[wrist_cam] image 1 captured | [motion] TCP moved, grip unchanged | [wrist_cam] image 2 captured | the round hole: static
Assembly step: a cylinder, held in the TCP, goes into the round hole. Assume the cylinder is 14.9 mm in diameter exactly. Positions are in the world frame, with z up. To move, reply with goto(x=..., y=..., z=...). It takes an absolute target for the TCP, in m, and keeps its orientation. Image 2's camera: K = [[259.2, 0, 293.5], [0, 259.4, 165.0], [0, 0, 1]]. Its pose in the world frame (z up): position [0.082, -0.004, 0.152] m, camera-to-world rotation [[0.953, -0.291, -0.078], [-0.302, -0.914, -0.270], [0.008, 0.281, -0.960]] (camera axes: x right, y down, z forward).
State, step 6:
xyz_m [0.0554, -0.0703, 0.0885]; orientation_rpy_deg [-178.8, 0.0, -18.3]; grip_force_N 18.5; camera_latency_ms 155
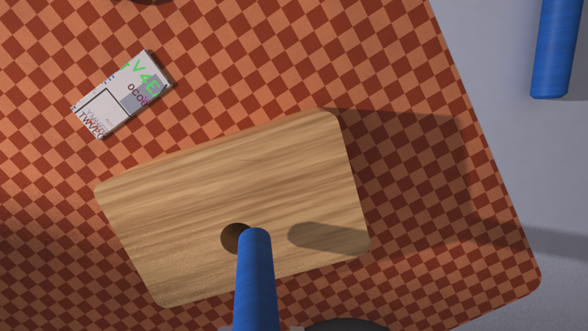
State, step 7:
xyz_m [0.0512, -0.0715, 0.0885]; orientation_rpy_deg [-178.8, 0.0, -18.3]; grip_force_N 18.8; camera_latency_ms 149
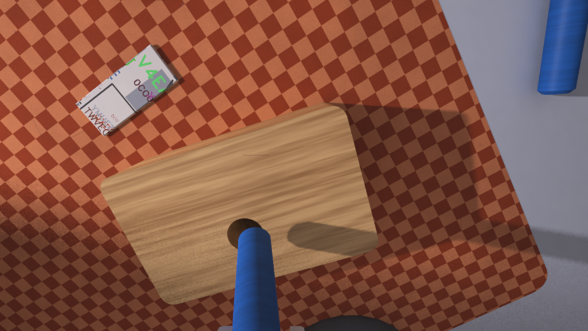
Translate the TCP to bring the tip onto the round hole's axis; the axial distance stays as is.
goto(x=0.0443, y=-0.0734, z=0.0885)
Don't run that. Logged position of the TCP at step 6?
[0.0554, -0.0703, 0.0885]
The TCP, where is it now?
[0.0512, -0.0715, 0.0885]
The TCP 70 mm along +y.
goto(x=0.0512, y=-0.0015, z=0.0885)
